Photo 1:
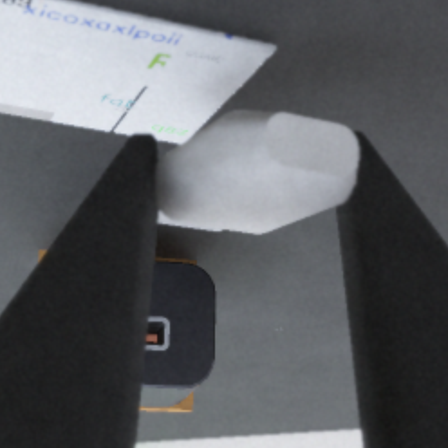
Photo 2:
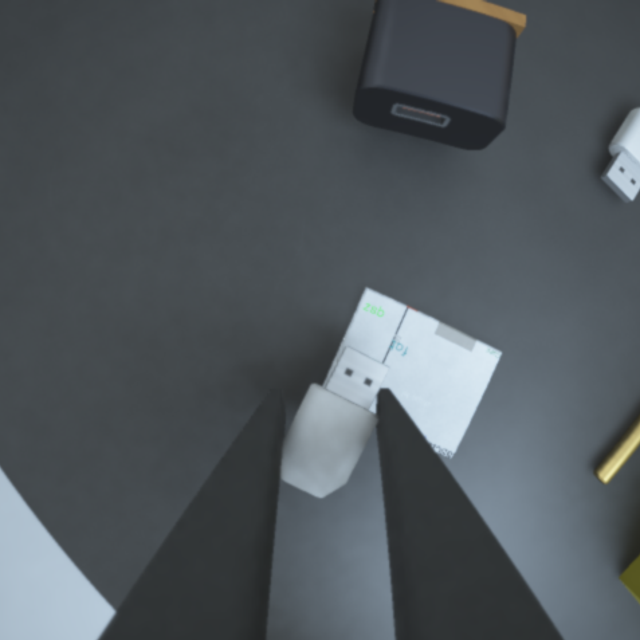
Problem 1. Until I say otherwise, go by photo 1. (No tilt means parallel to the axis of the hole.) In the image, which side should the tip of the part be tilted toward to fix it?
Right

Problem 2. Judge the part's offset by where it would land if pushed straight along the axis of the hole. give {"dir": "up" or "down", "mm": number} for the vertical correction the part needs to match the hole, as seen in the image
{"dir": "down", "mm": 4.9}

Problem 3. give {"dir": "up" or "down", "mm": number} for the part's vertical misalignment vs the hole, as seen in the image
{"dir": "up", "mm": 4.9}

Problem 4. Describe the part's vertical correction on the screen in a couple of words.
Move it down

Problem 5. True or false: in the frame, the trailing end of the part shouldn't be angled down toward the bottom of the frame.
True
